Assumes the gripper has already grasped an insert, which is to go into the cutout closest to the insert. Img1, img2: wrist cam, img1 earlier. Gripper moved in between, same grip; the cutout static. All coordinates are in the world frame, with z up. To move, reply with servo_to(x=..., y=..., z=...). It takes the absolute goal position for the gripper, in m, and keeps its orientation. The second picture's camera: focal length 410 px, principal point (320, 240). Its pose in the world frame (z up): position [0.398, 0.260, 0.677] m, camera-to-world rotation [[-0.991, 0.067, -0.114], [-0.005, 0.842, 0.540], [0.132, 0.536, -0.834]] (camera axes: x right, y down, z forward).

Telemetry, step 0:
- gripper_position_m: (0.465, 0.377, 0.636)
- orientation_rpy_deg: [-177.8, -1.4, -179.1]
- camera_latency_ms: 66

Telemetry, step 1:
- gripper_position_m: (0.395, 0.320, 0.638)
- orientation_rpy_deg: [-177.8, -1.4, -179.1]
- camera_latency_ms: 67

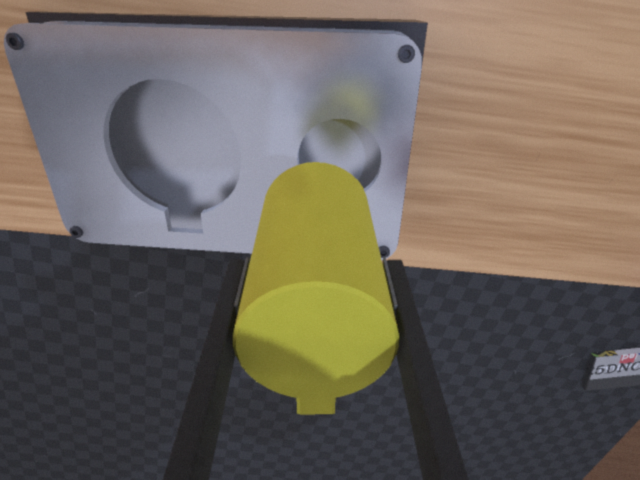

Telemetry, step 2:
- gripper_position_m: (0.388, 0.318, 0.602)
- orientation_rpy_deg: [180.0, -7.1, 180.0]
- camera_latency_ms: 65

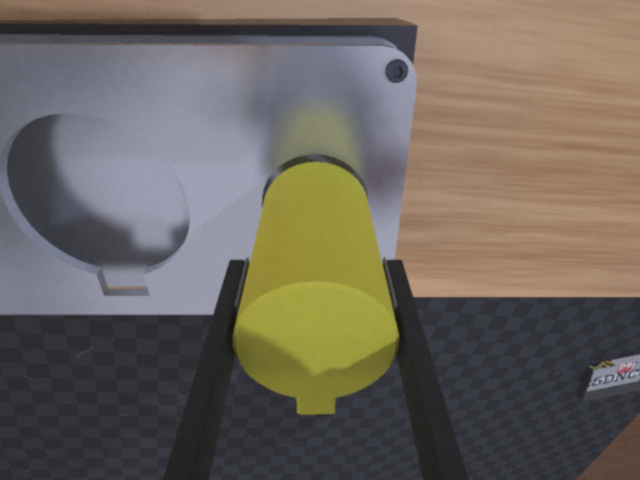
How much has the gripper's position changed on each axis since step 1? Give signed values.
(-0.007, -0.002, -0.036)
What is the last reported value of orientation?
[180.0, -7.1, 180.0]
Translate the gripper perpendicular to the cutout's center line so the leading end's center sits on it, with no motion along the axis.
servo_to(x=0.388, y=0.318, z=0.602)
